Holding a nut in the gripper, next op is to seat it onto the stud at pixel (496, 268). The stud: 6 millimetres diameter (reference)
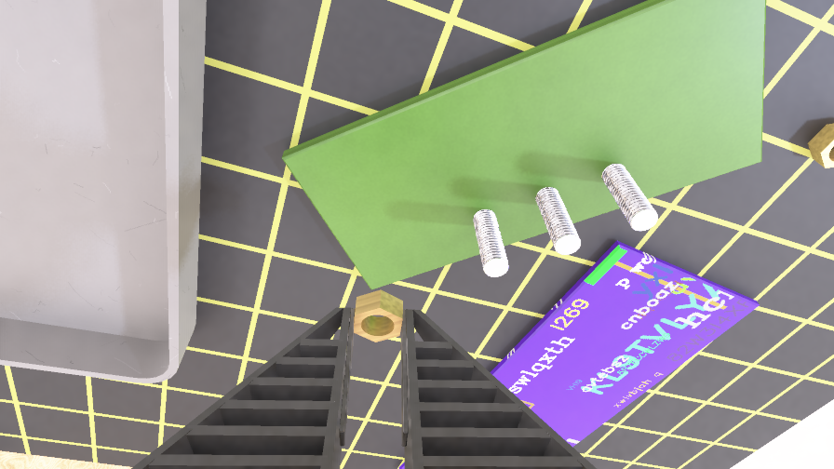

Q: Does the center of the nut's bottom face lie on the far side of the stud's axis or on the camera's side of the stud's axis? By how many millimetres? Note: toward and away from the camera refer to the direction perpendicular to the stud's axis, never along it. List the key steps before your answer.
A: Leading end at (378, 306), stud at (496, 268)
Gap along the axis ≈ 11.1 mm
Pushed straight on, it lands at (380, 270)
Its miss has a component of 9.0 px towards the camera
Scale that way ≈ 3.21 px/mm
Offset = 9.0 / 3.21 = 2.8 mm
Answer: camera's side, 2.8 mm
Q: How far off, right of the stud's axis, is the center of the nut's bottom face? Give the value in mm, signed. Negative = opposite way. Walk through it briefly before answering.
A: Leading end at (378, 306), stud at (496, 268)
Gap along the axis ≈ 11.1 mm
Pushed straight on, it lands at (380, 270)
Its miss has a component of 115.7 px left
Scale that way ≈ 4.37 px/mm
Offset = 115.7 / 4.37 = 26.5 mm
Answer: -26.5
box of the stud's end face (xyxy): [483, 259, 508, 277]
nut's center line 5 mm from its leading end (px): (377, 325)
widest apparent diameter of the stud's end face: 25 px
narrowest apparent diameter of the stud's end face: 18 px
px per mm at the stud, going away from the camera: 3.2
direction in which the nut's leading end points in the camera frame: [-0.01, -0.65, 0.76]
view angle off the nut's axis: 49 degrees
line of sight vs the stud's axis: 44 degrees
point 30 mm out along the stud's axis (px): (522, 379)
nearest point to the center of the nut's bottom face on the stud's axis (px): (504, 303)
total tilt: 3 degrees
